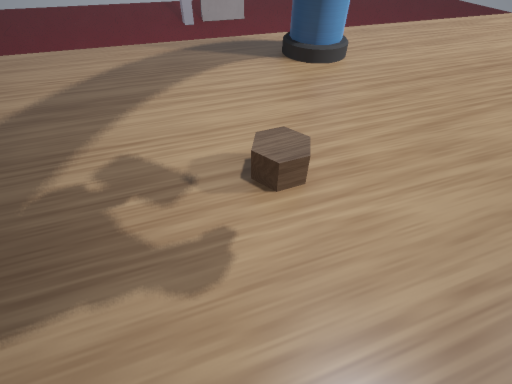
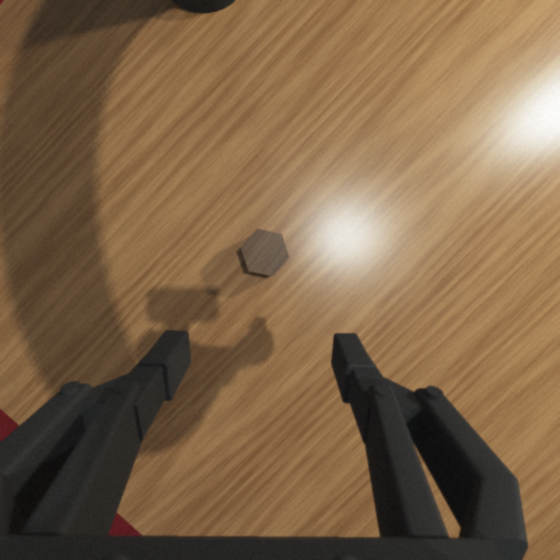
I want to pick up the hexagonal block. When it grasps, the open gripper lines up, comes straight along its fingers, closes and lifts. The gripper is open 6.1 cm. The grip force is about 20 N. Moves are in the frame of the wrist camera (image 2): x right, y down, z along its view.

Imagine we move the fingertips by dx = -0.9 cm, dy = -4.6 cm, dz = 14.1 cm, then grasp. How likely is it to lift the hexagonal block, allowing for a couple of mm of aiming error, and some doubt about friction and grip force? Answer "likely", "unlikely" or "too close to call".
too close to call

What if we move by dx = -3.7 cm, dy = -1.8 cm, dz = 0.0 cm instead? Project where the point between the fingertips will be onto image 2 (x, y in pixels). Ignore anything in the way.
(174, 305)

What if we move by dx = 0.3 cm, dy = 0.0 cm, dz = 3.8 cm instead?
(271, 331)

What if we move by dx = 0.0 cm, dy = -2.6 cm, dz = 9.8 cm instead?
(269, 284)

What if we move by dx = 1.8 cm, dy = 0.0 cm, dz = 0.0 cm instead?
(304, 348)

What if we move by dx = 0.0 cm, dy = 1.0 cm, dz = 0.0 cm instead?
(261, 370)

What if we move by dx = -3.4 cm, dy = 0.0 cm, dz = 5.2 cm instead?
(211, 327)

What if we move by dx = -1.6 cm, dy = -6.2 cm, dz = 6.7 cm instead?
(244, 231)

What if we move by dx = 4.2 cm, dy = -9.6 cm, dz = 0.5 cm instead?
(354, 131)
